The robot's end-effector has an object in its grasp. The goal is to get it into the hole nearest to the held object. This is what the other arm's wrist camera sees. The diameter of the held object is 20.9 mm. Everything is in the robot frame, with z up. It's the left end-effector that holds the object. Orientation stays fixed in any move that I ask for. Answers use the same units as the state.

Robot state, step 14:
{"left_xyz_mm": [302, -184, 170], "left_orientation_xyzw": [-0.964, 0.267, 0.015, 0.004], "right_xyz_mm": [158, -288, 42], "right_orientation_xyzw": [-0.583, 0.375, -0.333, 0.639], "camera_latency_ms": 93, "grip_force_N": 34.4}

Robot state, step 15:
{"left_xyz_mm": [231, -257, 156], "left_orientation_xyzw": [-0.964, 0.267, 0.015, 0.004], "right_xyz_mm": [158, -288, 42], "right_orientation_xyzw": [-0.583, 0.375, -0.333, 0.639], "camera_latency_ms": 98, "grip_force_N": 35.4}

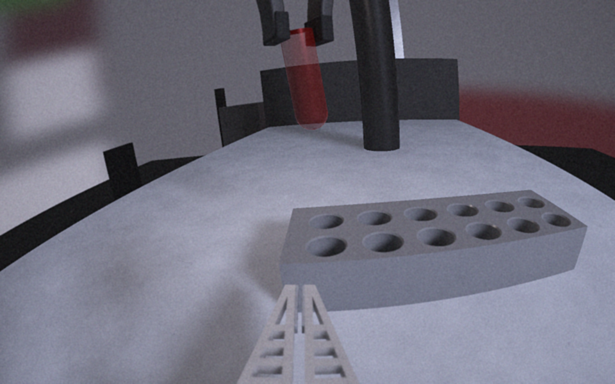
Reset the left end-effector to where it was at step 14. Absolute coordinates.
[302, -184, 170]
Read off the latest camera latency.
98 ms
